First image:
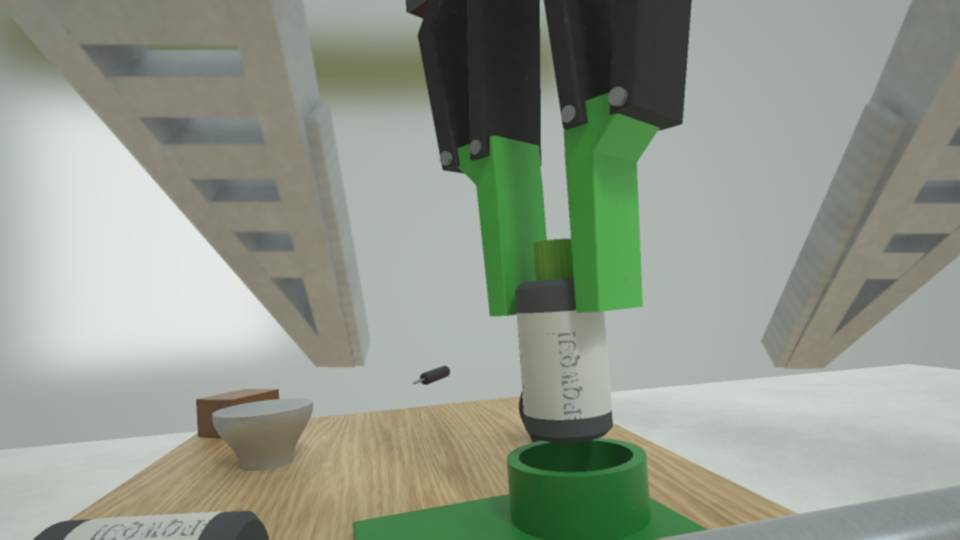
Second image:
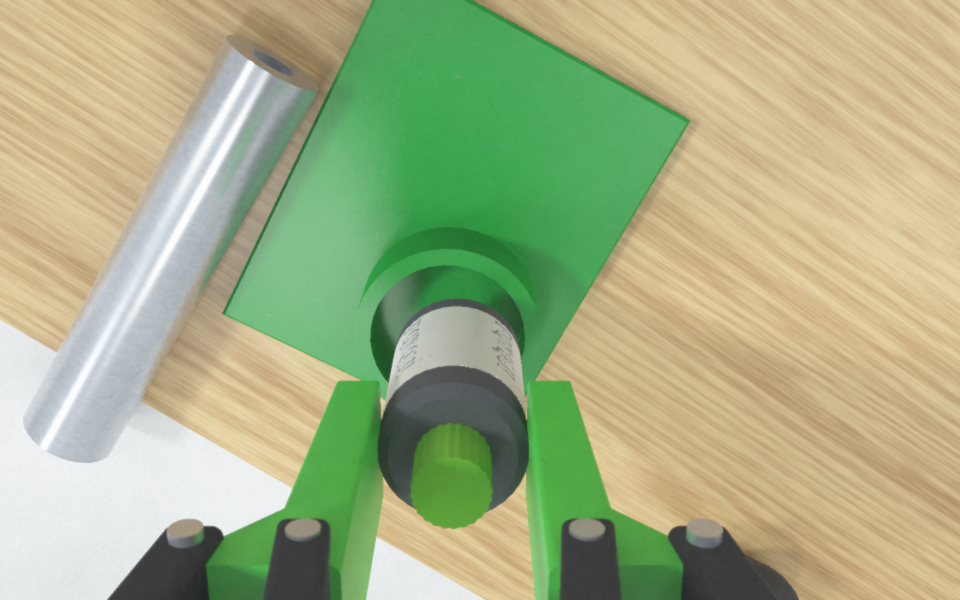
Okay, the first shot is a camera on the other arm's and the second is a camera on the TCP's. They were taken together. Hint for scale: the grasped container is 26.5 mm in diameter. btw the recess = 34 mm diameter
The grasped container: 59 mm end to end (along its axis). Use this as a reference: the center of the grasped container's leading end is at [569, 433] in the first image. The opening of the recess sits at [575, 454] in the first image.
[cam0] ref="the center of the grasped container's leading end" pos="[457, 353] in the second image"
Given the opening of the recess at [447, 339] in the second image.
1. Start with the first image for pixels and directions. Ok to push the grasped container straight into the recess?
Yes. It's lined up and straight, so guide it straight in.
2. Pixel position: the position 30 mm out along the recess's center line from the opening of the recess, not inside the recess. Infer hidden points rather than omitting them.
[567, 354]
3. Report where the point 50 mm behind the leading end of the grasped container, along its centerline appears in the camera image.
[556, 269]
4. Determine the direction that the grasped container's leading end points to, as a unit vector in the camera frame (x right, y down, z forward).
[0.07, 1.00, -0.03]
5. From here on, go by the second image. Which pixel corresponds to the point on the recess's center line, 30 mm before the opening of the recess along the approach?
[443, 396]
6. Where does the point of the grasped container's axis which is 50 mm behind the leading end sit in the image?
[452, 467]
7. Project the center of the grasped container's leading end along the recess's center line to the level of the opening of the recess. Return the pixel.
[458, 343]
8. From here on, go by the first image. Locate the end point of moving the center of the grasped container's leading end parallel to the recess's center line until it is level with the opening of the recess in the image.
[570, 452]
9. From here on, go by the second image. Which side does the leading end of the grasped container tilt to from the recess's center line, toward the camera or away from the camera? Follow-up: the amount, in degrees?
0°
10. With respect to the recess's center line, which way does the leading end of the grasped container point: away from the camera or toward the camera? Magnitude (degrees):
0°
